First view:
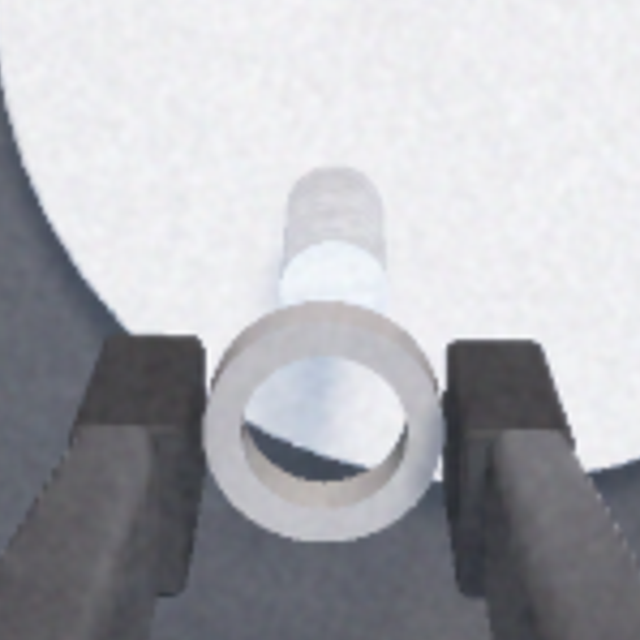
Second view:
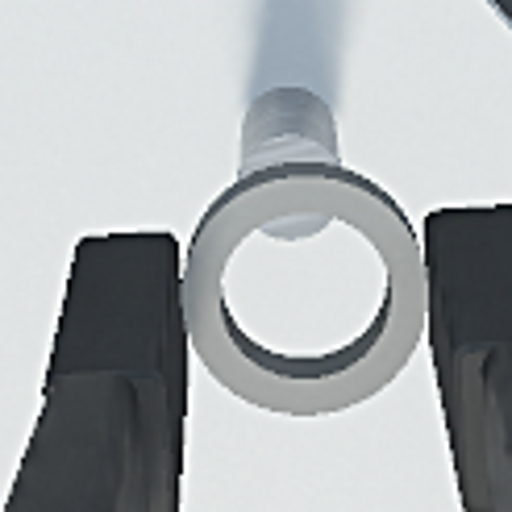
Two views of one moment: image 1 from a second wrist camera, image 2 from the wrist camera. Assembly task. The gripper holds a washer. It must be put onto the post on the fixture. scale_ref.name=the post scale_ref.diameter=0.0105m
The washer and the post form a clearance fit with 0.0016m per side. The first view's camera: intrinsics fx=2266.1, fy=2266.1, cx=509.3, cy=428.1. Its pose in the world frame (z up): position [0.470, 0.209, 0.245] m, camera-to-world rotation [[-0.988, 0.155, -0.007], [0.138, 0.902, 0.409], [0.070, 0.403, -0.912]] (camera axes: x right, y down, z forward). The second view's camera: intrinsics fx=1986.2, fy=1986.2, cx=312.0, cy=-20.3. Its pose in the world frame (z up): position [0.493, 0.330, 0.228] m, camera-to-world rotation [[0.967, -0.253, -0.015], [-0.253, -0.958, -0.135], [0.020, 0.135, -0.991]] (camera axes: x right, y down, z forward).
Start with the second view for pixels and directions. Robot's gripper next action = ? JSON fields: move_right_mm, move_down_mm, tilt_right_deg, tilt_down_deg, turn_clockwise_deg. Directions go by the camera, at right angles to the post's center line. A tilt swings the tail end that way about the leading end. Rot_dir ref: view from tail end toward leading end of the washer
{"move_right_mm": -0.8, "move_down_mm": -0.4, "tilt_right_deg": 0, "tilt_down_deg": 0, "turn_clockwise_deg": 0}
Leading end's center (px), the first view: (324, 408)
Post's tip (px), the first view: (334, 293)
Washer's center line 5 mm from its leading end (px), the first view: (324, 432)
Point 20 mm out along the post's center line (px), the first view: (334, 372)
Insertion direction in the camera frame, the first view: [-0.07, -0.40, 0.91]
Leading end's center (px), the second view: (304, 277)
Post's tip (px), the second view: (290, 188)
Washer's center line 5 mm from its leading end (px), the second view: (305, 295)
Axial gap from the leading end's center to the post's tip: 29.2 mm
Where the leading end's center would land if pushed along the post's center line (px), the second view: (299, 192)
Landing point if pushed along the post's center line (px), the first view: (326, 289)
